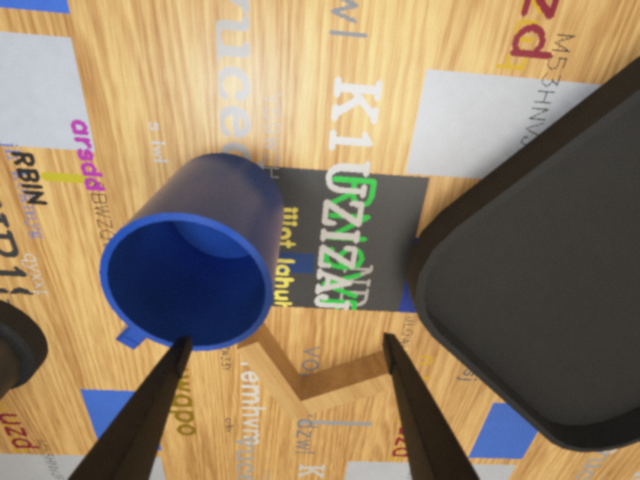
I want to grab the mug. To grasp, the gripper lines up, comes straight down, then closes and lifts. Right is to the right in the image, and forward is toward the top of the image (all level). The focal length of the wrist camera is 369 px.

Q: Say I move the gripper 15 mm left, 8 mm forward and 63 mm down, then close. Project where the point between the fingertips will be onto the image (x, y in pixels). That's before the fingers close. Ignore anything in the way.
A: [266, 247]

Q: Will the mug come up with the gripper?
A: Yes
